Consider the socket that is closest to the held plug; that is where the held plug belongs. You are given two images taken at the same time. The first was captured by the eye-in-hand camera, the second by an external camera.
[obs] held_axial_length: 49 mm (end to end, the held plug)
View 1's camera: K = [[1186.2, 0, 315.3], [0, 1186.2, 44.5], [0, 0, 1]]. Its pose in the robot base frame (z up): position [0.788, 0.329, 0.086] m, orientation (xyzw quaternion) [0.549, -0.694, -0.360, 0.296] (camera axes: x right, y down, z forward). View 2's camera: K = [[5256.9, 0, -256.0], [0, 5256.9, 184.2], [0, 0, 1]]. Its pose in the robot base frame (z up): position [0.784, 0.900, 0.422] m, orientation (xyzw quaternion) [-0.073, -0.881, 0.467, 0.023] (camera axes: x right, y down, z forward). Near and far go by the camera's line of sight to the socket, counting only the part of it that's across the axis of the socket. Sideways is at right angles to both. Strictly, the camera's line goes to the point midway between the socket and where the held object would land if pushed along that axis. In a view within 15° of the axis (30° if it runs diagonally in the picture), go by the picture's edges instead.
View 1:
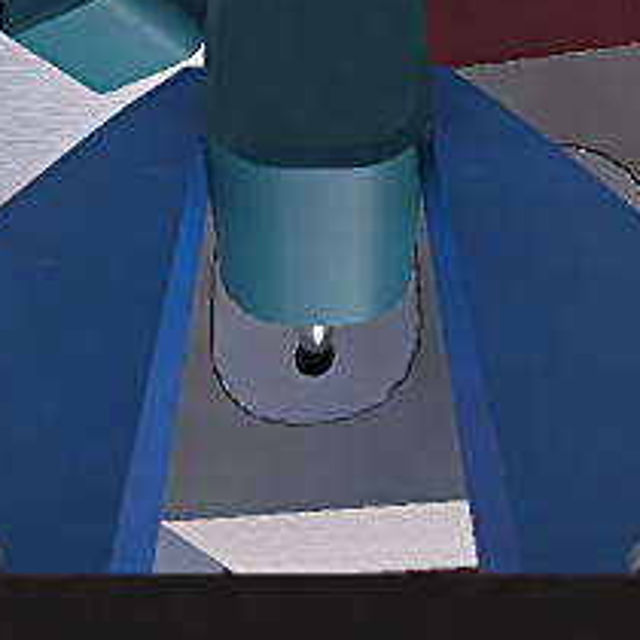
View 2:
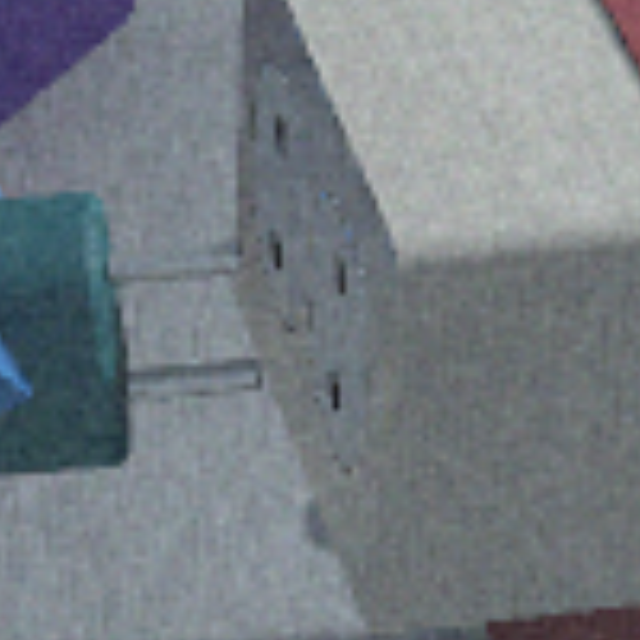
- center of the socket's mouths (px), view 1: [313, 290]
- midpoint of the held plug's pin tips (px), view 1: [315, 272]
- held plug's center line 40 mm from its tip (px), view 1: [315, 72]
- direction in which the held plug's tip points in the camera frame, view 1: [0.00, 0.67, 0.74]
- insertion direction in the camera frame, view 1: [0.22, 0.55, 0.81]
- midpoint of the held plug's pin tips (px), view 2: [251, 315]
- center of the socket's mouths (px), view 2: [337, 332]
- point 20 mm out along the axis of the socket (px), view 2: [186, 349]
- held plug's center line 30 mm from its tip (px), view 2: [22, 336]
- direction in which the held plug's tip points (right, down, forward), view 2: [0.98, -0.09, -0.15]
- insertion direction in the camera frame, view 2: [0.99, -0.11, 0.11]
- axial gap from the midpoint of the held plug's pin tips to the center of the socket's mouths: 11 mm
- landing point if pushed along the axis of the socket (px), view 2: [333, 306]
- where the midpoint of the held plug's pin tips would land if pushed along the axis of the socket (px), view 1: [333, 303]

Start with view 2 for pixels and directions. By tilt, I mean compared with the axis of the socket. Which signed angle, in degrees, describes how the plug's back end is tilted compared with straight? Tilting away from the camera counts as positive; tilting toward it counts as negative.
+15.1°

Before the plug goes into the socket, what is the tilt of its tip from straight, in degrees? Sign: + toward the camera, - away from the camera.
+15.1°
